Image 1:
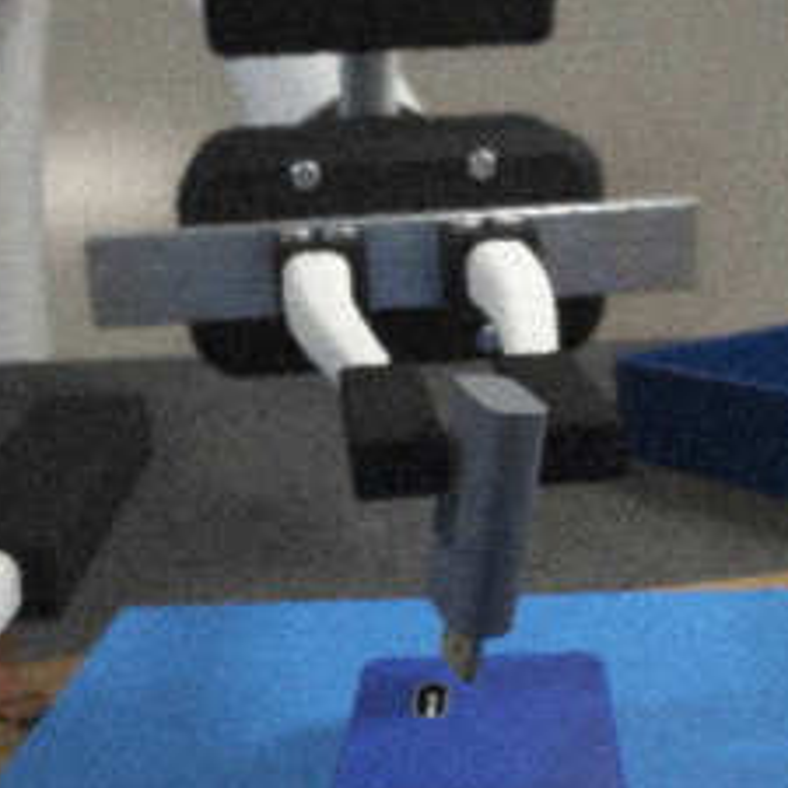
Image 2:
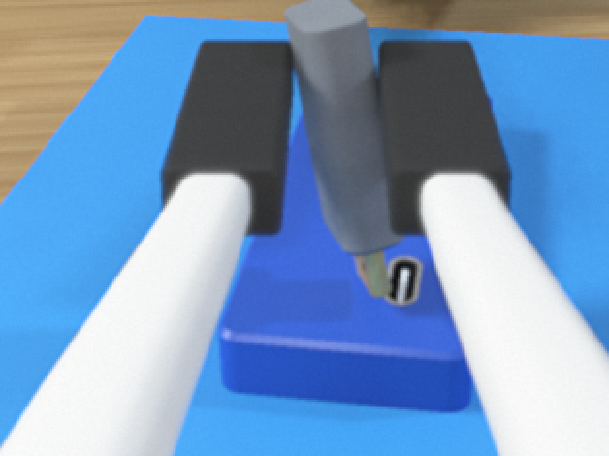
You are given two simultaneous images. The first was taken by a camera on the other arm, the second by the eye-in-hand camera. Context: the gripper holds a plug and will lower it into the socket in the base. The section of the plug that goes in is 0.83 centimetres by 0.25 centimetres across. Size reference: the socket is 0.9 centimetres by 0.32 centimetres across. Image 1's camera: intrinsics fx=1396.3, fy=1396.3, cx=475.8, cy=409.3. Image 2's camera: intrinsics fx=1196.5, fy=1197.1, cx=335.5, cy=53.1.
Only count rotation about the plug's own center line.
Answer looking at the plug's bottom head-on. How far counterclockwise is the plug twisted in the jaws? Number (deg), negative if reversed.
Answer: -14
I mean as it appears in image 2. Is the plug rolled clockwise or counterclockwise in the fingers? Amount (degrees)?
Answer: counterclockwise, 14°
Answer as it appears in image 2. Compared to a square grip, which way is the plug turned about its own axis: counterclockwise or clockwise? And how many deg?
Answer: counterclockwise, 14°
